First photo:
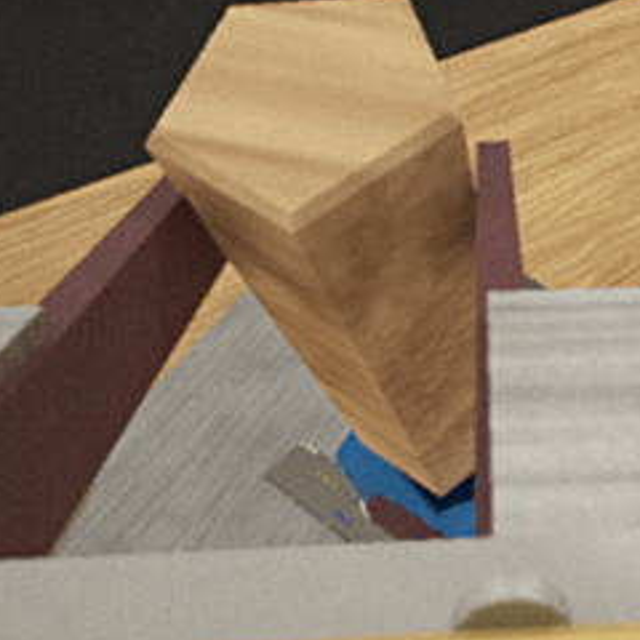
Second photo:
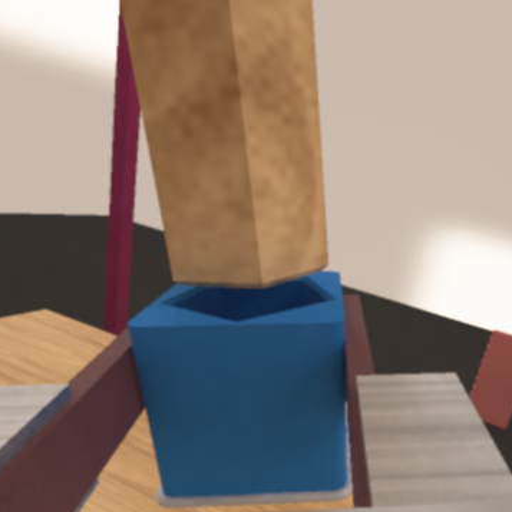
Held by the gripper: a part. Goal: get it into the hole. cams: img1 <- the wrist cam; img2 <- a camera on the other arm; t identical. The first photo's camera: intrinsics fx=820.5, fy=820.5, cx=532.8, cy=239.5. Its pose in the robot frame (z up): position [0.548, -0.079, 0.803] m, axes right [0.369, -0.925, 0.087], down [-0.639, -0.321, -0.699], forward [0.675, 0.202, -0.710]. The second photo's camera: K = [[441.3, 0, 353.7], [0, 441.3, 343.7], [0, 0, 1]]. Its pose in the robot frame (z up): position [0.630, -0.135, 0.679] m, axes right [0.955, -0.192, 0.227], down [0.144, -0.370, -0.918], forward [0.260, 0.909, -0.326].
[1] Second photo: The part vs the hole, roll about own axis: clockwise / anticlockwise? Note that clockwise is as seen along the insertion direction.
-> Anticlockwise
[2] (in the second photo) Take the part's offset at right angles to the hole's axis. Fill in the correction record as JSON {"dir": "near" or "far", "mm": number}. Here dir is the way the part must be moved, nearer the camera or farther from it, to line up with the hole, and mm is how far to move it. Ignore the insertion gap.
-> {"dir": "near", "mm": 4.0}
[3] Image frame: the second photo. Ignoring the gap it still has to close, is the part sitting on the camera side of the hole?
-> No
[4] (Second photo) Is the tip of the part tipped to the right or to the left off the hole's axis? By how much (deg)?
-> Right, 1.8°
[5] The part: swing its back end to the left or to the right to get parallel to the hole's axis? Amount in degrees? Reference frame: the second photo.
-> Right, 1.8°
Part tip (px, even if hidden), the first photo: (442, 416)
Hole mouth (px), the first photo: (460, 429)
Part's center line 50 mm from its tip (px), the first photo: (397, 309)
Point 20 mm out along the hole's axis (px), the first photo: (452, 394)
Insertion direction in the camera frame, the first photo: [0.00, 0.53, 0.85]
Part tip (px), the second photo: (252, 273)
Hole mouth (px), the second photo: (253, 293)
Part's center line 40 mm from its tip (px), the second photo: (225, 57)
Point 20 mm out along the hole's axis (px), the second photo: (243, 193)
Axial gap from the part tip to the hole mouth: 3.3 mm
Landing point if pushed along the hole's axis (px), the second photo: (254, 288)
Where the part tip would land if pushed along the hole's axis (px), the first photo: (443, 421)
